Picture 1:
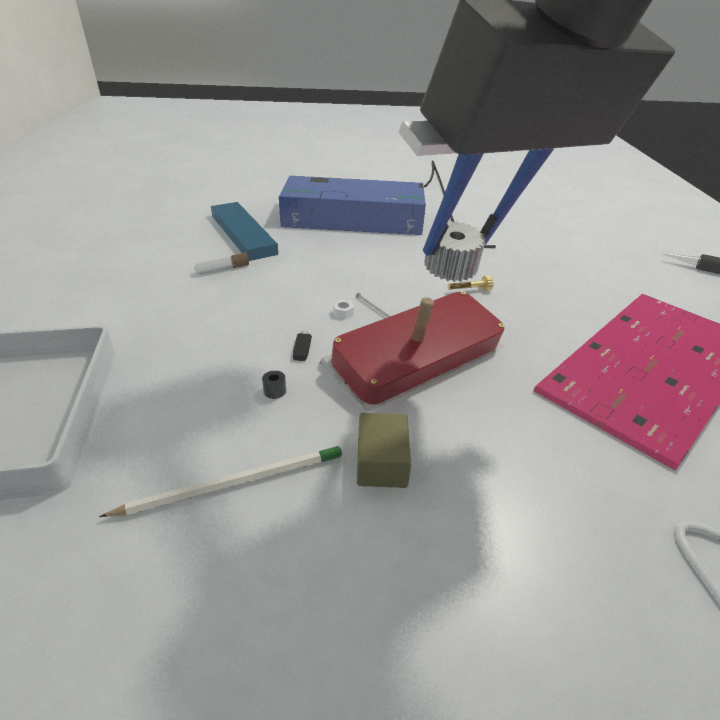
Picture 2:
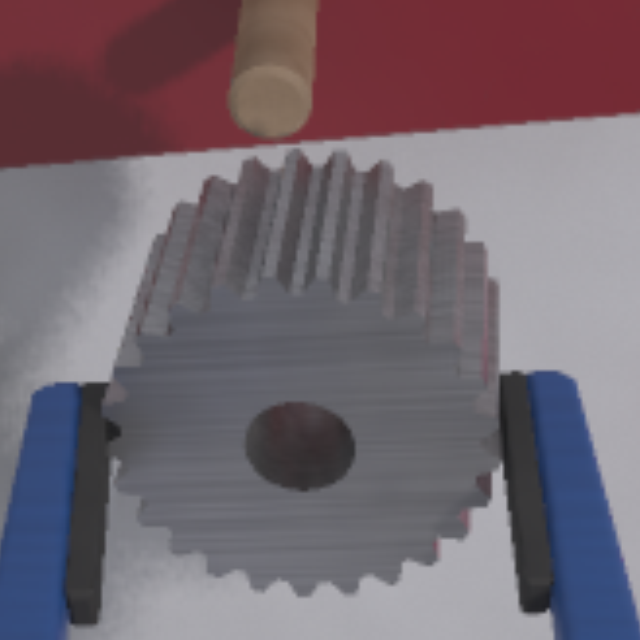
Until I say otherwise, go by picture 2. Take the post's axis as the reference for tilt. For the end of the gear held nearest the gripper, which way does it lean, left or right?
left

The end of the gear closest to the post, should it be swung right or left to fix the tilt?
It should be swung left.

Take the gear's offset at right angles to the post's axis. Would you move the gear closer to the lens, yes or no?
Yes

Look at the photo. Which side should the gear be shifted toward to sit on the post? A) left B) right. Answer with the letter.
A
